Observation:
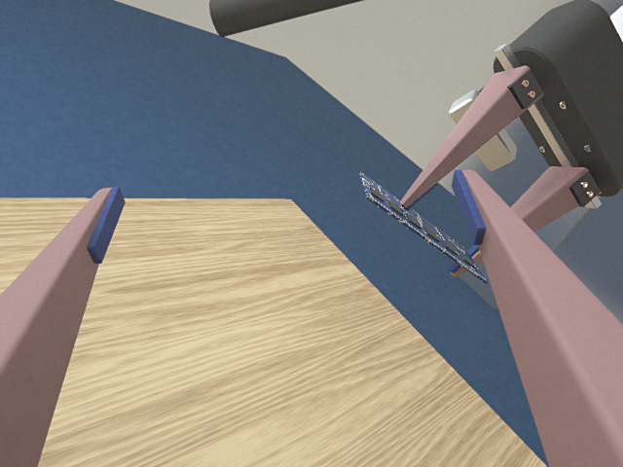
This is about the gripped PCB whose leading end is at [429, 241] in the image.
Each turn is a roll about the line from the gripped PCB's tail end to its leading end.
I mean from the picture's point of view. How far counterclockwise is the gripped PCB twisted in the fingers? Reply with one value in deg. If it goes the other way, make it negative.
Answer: 17

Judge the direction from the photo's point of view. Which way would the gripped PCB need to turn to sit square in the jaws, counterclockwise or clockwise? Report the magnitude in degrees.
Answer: 17° clockwise
